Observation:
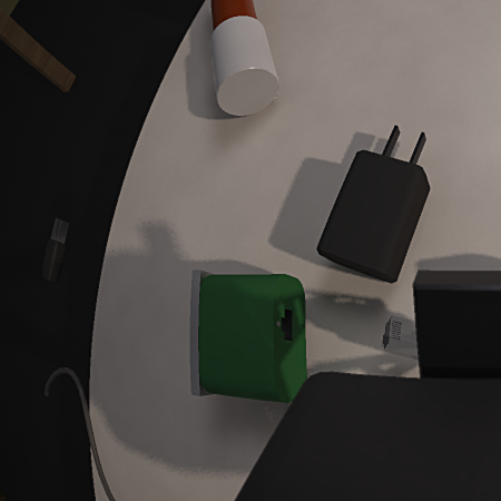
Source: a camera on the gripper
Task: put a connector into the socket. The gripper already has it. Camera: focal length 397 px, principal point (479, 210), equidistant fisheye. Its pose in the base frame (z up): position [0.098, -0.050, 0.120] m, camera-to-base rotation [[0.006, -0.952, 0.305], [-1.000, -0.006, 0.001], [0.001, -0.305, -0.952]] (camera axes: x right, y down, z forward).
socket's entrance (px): (288, 324)
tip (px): (387, 333)
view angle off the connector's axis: 76°
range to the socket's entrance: 15.8 cm
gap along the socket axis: 39.7 mm
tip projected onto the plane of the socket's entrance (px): (287, 332)
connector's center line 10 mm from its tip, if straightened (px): (415, 332)

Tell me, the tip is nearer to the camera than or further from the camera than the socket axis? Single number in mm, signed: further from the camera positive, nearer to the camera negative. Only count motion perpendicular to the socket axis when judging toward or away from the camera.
-1.2

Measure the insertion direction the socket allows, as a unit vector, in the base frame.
[-0.07, 1.00, 0.00]

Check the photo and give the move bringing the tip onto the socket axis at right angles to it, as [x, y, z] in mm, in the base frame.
[3.0, 0.2, -1.1]

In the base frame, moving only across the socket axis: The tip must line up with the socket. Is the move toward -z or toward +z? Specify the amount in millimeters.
1.1 mm -z

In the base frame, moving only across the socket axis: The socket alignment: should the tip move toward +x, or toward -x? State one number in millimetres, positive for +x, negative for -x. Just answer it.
3.0

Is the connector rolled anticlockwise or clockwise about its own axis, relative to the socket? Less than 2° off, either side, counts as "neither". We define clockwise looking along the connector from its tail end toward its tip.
anticlockwise

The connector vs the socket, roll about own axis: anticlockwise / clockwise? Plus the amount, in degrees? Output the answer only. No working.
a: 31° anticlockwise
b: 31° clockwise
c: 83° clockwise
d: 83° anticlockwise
a

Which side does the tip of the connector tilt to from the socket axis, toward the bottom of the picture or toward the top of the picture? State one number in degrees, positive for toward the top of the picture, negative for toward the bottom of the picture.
15

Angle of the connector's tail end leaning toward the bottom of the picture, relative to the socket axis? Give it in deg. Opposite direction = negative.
15

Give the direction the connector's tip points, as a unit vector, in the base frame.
[0.19, 0.98, -0.01]
